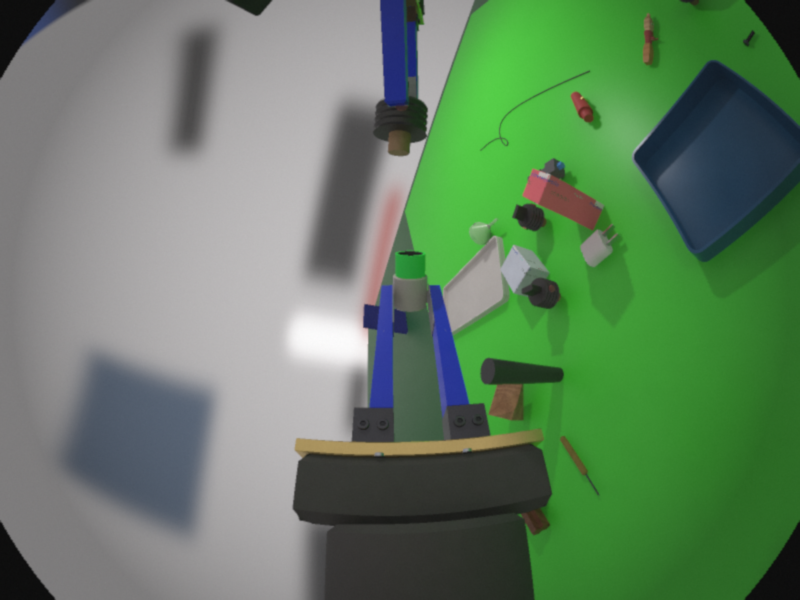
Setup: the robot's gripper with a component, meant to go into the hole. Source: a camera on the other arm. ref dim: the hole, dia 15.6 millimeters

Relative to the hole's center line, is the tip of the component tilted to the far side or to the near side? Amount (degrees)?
Near side, 9°
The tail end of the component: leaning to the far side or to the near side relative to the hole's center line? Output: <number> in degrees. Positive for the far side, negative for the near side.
9
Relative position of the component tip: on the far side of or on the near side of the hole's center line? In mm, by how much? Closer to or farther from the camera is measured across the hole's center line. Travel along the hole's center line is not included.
Can't tell exactly from this view: somewhere between 3.0 mm to the near side and 12.0 mm to the far side. I'd look again from closer, or from another side.
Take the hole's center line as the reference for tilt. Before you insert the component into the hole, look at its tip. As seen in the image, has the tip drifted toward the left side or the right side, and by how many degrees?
The left side, 4 degrees
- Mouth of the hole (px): [410, 253]
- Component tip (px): [398, 153]
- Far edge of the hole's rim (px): [410, 251]
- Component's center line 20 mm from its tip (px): [400, 125]
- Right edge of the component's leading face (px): [409, 153]
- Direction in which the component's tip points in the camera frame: [-0.06, 0.98, 0.19]
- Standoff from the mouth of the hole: 64.7 mm
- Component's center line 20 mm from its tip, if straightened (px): [398, 124]
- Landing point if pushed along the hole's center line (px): [399, 251]
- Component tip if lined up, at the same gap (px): [410, 151]
